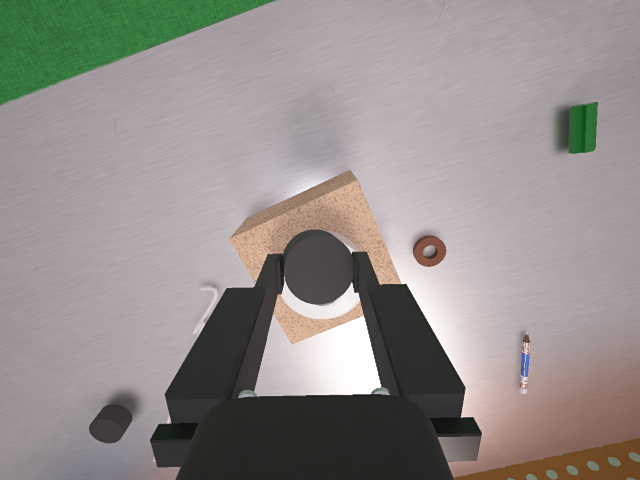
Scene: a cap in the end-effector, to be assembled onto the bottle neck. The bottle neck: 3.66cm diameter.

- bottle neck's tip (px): [322, 289]
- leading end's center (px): [314, 260]
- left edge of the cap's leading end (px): [281, 262]
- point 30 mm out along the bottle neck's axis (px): [322, 309]
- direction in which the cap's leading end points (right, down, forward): [-0.17, -0.18, 0.97]
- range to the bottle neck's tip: 25.2 cm
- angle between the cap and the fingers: 13°
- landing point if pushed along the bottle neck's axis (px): [314, 246]
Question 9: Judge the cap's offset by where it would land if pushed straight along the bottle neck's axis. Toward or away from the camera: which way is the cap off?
Toward the camera
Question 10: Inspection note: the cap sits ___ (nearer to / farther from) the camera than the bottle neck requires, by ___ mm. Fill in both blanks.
Nearer to, 36.7 mm
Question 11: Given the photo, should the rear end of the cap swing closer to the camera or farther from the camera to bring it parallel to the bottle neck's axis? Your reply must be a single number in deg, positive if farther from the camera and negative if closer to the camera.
8
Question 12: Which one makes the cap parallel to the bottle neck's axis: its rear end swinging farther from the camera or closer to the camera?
farther
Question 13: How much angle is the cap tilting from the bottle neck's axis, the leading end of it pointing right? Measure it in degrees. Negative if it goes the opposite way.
-9
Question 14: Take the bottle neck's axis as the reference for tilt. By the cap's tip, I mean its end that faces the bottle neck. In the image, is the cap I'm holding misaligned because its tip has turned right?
No
